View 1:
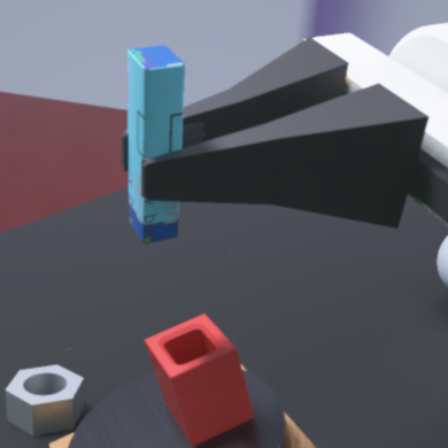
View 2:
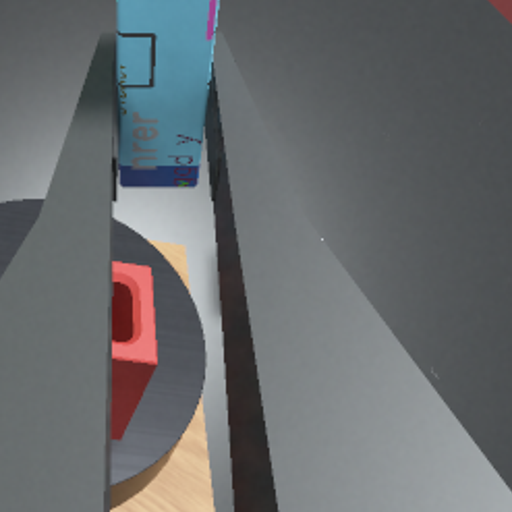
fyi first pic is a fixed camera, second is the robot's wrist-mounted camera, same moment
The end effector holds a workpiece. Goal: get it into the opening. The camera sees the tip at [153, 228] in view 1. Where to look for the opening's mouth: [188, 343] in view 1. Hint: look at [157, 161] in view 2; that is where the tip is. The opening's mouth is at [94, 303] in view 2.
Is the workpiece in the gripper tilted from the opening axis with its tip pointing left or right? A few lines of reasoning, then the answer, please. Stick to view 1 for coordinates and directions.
Tip at [153, 228]
50 mm back along its center line: [155, 89]
If it were straight, that would be at [109, 85]
The difference has a component of 41.6 px right
At about 3.32 px/mm, that's 41.6 / 3.32 = 12.5 mm
Its back end leans asin(12.5 / 50) = 14° that way, so its tip points left
So: Left
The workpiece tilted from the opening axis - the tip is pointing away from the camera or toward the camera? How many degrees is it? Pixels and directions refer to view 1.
Away, 12°
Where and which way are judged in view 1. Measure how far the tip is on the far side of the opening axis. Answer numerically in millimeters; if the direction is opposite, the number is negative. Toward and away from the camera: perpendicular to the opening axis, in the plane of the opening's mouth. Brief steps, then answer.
View 1: tip at [153, 228], opening at [188, 343]
View 2: tip at [157, 161], opening at [94, 303]
Let g be the gap along the axis, d the offset away from view 1's camera, and s the offset to the right in view 1
s ≈ -0.2 mm
In view 1 it looks 40.9 mm out along the axis: 0.84 g + 0.55 d = 40.9
In view 2 it looks 1.6 mm across the axis (right is positive): 1.0 d + 0.09 s = 1.6
Solving: g = 47.6 mm, d = 1.6 mm
So: 1.6
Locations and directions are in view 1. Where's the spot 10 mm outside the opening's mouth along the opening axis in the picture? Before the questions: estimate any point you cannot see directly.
[181, 321]
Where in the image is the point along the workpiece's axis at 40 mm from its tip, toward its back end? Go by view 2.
[164, 27]
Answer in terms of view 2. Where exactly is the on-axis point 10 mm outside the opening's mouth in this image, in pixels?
[105, 276]
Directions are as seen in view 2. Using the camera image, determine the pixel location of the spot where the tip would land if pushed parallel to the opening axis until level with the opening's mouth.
[101, 304]
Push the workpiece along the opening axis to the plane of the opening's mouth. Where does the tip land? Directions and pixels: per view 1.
[187, 341]
